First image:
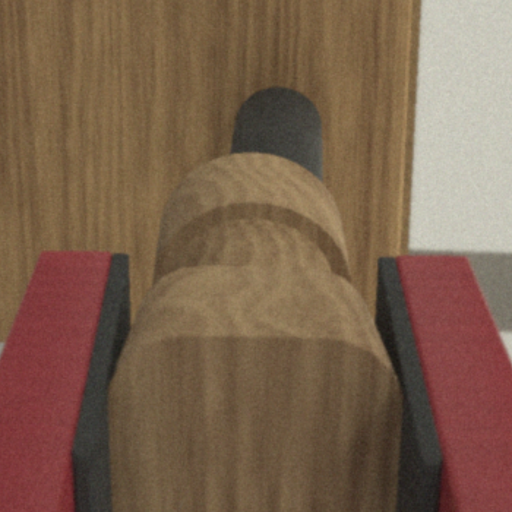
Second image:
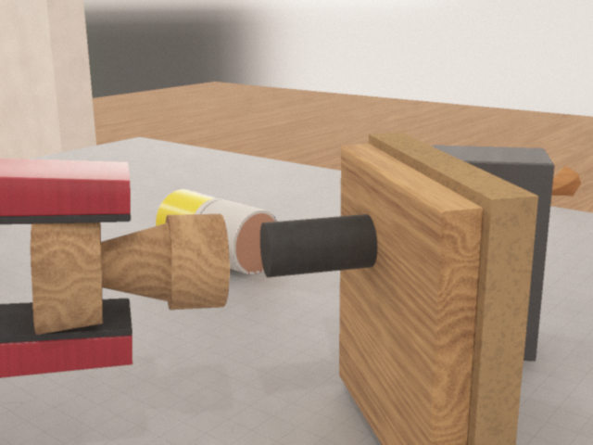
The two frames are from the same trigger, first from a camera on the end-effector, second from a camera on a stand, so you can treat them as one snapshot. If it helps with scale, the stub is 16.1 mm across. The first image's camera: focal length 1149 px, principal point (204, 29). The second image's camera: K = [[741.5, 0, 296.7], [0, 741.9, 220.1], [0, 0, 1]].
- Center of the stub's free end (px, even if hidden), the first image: (272, 208)
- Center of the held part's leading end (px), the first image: (250, 234)
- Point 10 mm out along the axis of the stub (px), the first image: (269, 240)
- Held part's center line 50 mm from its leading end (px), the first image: (253, 467)
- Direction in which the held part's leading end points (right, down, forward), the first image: [0.03, -0.33, 0.94]
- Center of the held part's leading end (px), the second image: (222, 260)
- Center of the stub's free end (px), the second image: (265, 250)
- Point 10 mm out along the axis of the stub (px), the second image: (231, 253)
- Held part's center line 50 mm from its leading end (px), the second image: (40, 266)
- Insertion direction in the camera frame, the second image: [0.97, -0.08, 0.23]
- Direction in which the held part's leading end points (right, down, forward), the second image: [0.97, -0.02, 0.25]
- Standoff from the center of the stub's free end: 12.3 mm
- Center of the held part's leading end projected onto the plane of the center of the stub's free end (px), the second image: (263, 256)
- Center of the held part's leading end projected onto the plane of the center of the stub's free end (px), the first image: (255, 196)
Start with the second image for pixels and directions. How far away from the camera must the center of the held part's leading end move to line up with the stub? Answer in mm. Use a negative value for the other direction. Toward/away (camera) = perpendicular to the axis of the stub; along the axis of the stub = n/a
-2.9
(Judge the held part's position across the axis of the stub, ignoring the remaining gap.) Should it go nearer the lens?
Yes
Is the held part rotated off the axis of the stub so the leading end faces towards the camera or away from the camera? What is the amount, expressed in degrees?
Away, 1 degree
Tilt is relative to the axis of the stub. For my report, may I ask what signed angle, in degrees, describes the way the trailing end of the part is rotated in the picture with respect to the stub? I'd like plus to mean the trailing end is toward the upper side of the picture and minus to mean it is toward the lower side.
+3°
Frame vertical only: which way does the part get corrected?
Toward the top
